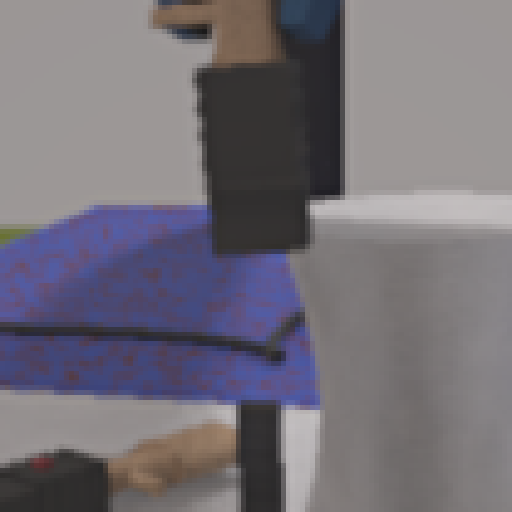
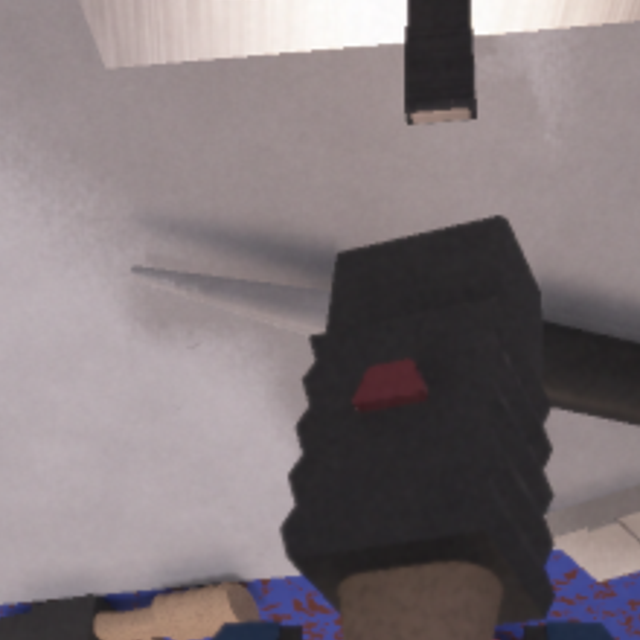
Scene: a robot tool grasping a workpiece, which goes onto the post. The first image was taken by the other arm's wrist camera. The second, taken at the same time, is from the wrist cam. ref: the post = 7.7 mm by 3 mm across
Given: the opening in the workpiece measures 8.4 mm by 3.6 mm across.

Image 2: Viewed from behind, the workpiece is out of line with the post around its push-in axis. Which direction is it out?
Counterclockwise

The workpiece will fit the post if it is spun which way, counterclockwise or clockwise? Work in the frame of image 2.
clockwise

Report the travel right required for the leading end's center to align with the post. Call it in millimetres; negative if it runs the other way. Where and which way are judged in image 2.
0.2

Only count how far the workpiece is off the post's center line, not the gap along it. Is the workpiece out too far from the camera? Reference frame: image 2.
No

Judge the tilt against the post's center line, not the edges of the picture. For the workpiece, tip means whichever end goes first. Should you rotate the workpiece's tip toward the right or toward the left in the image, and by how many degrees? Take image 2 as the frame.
Toward the left, 3°

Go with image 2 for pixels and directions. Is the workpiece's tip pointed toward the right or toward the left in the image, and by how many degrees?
Toward the right, 3°
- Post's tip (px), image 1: [258, 400]
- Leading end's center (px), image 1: [263, 248]
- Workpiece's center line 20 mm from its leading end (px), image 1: [254, 133]
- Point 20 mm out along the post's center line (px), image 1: [255, 289]
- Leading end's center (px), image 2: [440, 273]
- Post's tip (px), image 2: [440, 116]
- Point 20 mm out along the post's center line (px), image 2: [442, 251]
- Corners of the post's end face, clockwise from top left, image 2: [411, 113], [468, 108], [469, 119], [413, 123]
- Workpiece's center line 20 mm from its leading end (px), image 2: [428, 457]
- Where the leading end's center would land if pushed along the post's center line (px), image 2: [438, 87]
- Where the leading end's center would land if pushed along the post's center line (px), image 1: [268, 395]

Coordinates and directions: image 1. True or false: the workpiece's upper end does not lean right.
true

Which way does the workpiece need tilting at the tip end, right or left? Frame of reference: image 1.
Left
